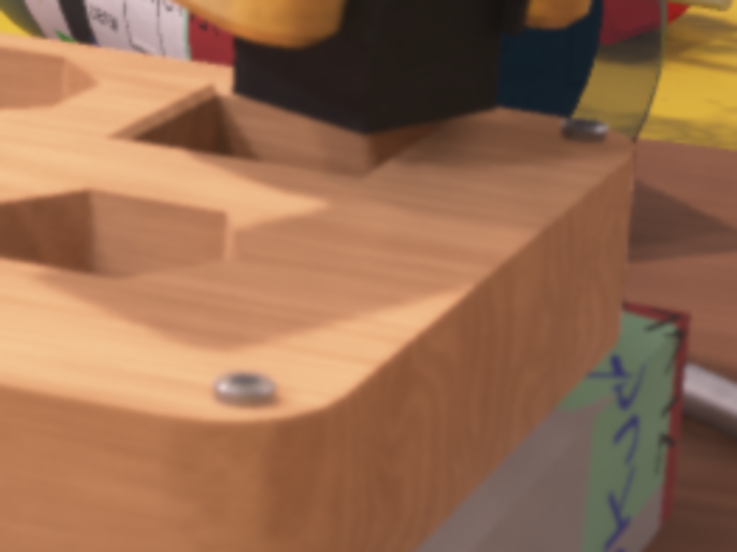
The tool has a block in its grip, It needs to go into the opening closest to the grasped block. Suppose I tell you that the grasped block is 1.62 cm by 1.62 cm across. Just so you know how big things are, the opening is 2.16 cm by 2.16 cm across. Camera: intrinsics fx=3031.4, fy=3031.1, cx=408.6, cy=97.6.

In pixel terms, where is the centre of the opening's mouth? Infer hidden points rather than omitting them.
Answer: (283, 127)
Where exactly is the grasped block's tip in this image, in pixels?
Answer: (363, 102)
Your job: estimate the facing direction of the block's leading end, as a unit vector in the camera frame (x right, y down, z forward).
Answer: [-0.07, 0.97, 0.24]
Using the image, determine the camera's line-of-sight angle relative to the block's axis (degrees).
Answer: 76
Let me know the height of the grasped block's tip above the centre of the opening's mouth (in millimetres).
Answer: 3.1
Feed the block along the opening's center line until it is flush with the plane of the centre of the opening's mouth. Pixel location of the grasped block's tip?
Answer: (361, 137)
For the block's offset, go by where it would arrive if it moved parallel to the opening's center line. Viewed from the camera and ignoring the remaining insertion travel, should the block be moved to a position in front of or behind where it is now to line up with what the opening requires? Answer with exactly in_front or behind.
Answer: behind
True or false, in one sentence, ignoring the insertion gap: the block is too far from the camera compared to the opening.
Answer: False, it is not too far from the camera.
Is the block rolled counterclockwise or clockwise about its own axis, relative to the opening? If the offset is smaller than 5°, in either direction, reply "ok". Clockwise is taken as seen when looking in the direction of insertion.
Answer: Clockwise
